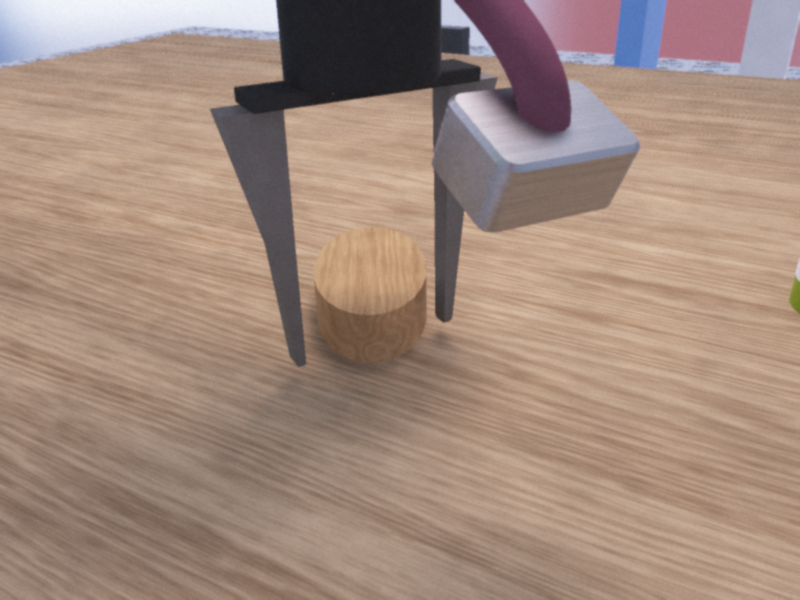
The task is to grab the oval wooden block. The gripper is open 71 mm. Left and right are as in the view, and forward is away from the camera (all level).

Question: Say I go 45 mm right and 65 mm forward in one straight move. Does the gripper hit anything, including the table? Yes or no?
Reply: Yes
